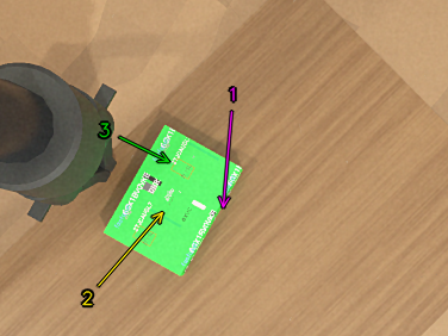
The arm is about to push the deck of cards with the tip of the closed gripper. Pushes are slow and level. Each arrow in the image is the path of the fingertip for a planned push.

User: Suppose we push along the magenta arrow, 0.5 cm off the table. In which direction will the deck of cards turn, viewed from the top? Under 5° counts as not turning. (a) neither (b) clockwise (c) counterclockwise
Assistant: b

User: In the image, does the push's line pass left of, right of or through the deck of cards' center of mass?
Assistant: Right of it

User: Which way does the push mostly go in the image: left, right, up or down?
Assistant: down
